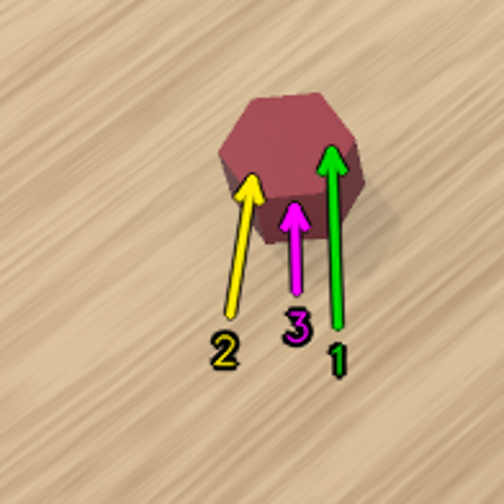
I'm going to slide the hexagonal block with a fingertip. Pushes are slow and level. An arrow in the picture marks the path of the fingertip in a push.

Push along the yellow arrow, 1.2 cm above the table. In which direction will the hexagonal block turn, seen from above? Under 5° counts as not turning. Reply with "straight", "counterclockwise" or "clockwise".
clockwise
